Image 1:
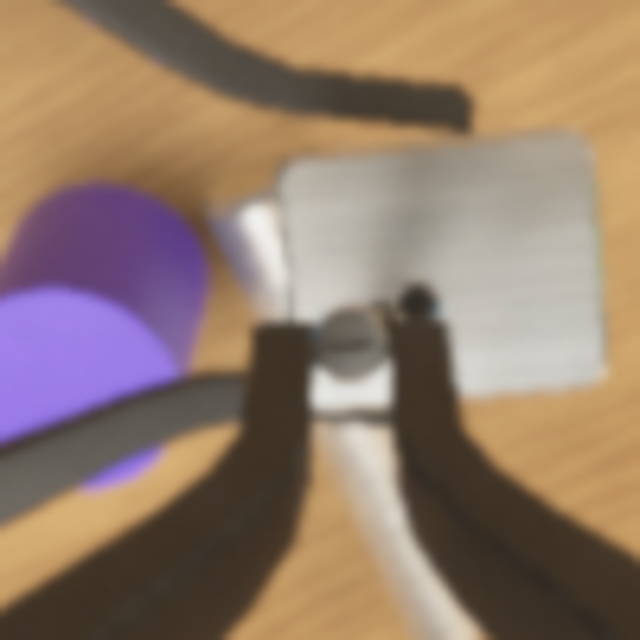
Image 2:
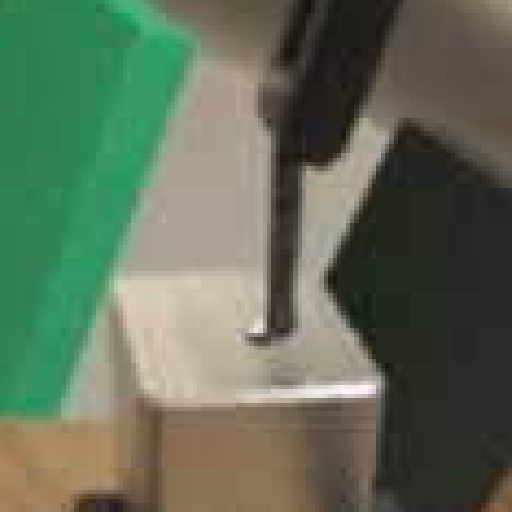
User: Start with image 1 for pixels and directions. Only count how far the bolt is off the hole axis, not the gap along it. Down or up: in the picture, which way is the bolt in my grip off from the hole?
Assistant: down
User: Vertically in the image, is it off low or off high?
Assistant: Low
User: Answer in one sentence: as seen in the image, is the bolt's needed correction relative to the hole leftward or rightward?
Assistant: Its needed correction is rightward.
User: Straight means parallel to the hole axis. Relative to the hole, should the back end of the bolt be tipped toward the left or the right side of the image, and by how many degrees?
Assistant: Toward the right side, 4.1 degrees
